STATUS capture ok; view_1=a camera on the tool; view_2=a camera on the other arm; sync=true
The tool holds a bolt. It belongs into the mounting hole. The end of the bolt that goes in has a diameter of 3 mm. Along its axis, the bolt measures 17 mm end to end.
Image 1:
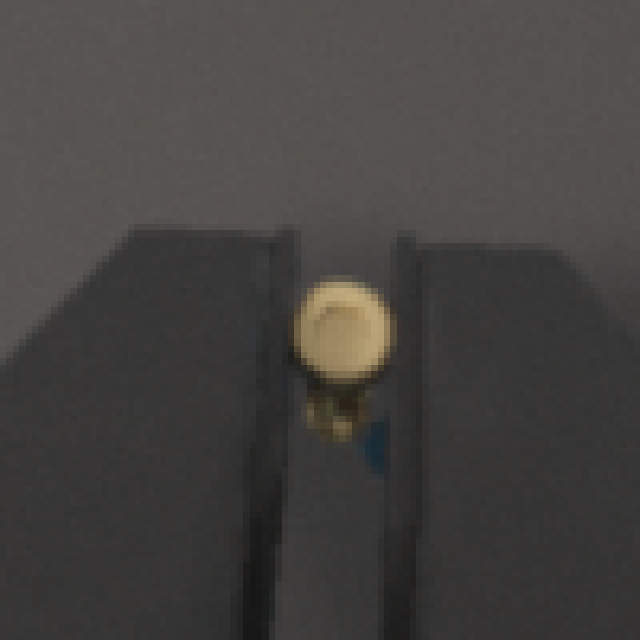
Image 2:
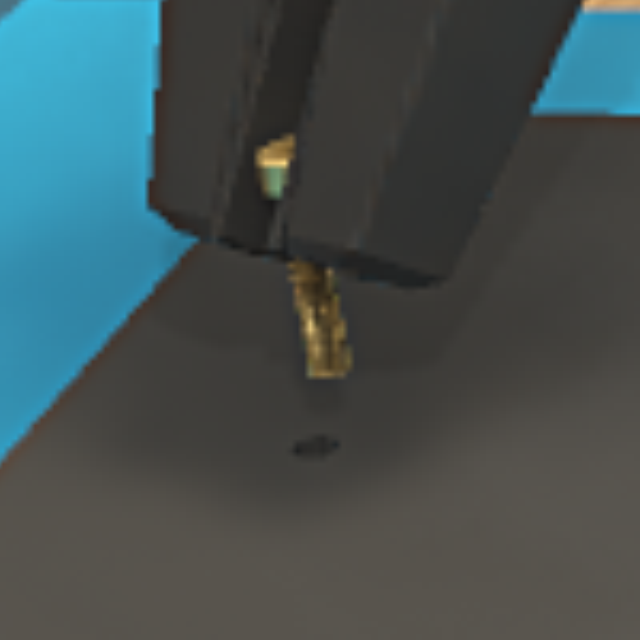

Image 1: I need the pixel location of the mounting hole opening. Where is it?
(395, 445)
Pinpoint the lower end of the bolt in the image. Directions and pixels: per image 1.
(337, 412)
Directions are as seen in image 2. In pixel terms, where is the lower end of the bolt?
(330, 369)
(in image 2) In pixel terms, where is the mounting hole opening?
(316, 447)
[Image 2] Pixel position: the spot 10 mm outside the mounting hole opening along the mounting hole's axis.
(300, 322)
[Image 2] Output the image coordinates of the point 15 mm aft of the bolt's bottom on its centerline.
(294, 176)
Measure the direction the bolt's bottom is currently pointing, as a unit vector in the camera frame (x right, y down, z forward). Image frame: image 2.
[0.12, 0.89, 0.44]
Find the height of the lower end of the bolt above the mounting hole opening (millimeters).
7.1 mm
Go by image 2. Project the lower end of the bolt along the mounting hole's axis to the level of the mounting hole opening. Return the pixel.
(341, 457)
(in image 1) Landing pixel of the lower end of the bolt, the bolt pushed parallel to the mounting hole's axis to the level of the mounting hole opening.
(342, 437)
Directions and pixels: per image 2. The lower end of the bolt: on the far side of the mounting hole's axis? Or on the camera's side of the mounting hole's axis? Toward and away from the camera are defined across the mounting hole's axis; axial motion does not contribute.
Camera's side
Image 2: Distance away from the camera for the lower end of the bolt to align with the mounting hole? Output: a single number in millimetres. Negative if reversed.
2.1
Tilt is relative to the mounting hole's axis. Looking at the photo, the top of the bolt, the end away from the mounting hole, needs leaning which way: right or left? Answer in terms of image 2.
right
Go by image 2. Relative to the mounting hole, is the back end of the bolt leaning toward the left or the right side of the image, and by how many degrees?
Toward the left side, 3 degrees
